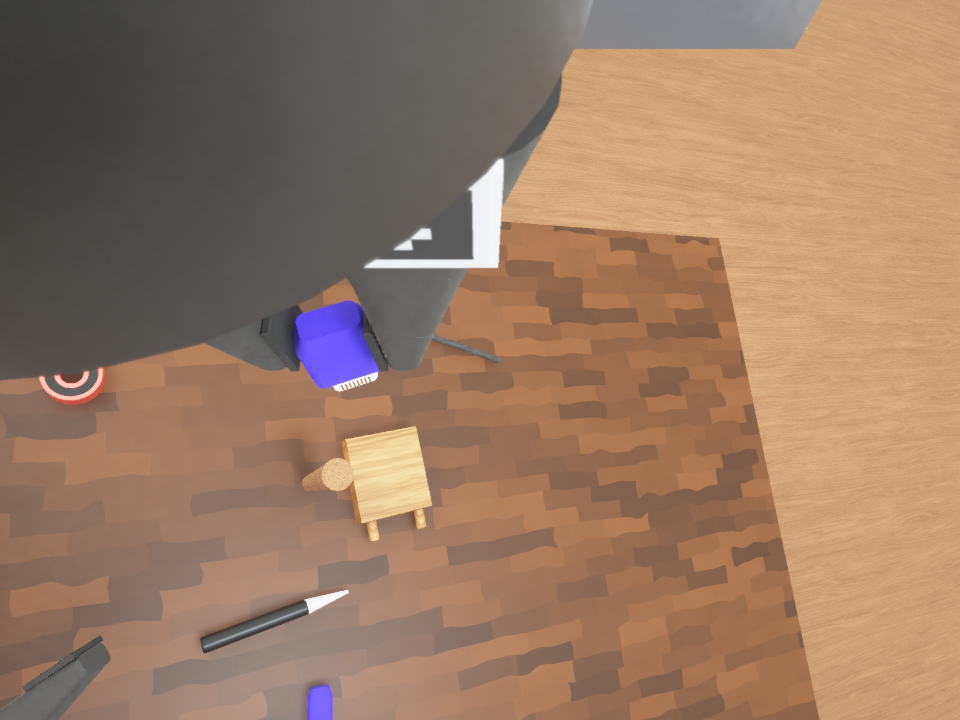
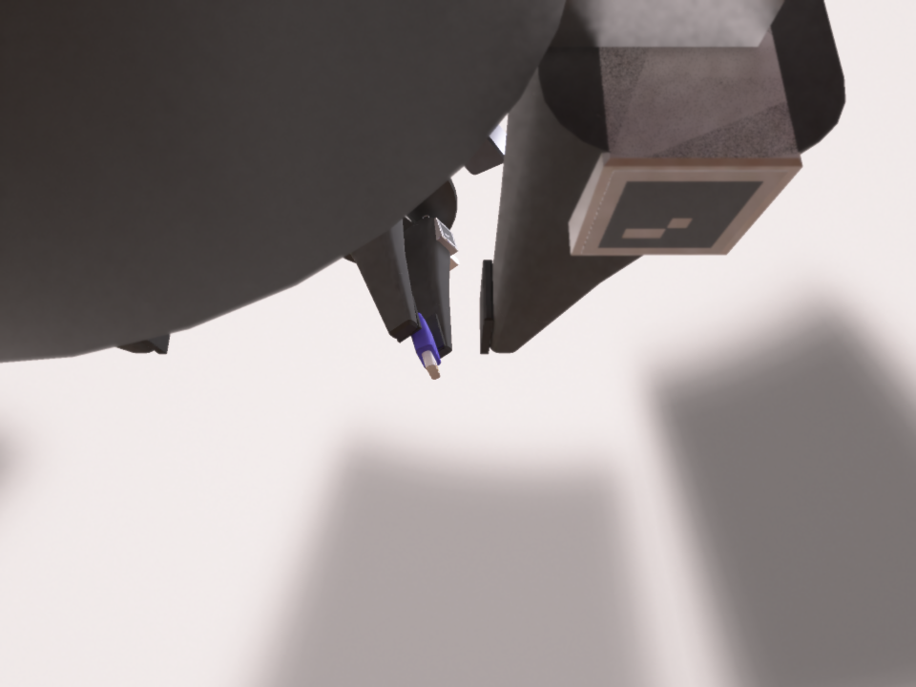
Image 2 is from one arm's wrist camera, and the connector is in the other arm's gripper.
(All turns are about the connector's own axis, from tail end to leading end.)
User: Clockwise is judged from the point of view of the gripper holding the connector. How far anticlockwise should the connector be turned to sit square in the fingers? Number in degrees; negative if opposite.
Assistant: -19
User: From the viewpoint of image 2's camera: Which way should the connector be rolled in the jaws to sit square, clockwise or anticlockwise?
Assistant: Anticlockwise
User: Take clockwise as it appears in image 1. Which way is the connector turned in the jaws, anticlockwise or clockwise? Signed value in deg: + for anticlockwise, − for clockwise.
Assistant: 19
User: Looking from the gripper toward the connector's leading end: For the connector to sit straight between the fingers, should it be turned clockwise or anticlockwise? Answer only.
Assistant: Clockwise
